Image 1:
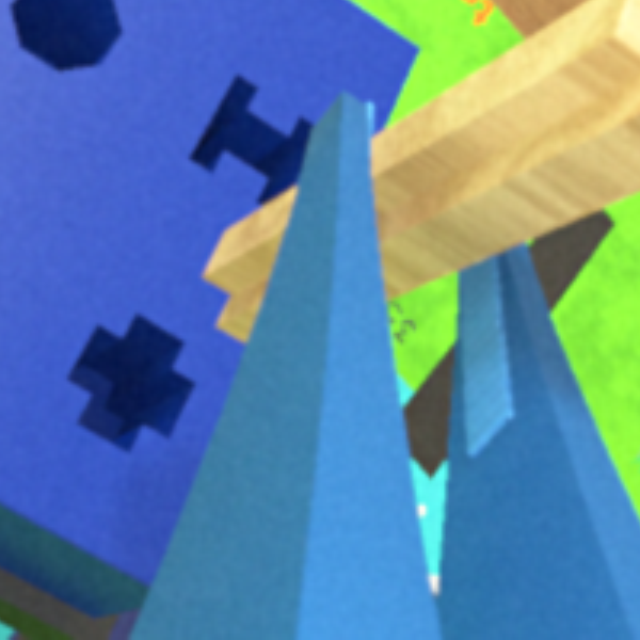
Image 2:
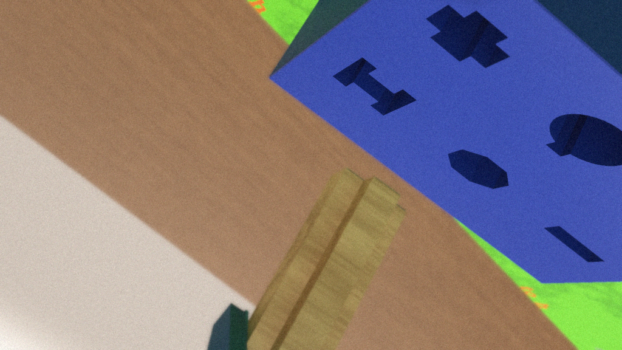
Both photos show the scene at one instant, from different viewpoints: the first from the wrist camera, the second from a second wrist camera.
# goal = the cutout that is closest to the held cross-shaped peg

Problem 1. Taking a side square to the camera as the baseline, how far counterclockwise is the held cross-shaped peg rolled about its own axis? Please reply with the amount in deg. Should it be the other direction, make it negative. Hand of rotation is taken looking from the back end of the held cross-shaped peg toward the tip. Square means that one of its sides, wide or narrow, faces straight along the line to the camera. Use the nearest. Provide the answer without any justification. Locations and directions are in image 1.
36

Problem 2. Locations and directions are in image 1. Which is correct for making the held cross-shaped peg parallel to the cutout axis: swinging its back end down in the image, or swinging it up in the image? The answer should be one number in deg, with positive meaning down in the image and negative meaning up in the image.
-1

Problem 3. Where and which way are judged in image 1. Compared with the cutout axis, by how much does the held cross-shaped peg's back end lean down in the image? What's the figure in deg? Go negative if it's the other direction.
1

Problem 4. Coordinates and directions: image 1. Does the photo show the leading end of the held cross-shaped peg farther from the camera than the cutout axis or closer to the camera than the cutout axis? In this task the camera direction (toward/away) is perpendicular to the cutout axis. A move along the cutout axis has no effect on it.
farther

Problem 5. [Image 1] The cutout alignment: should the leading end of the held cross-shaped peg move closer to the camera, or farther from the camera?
closer

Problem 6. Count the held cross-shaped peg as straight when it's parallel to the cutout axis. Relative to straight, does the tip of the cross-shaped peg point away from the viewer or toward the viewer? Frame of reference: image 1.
away

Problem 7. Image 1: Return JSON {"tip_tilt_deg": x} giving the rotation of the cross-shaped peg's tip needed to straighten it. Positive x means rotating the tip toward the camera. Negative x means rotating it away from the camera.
{"tip_tilt_deg": 2}
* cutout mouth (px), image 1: (132, 381)
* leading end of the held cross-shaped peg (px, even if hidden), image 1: (262, 284)
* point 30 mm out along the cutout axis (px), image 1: (210, 336)
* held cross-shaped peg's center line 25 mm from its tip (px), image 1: (348, 239)
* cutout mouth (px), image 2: (467, 37)
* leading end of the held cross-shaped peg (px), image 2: (369, 191)
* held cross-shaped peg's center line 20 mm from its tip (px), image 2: (325, 273)
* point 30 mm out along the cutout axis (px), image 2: (407, 146)
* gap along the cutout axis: 40.8 mm
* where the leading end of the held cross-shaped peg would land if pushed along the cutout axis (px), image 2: (452, 43)
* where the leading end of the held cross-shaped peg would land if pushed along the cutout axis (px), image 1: (151, 351)
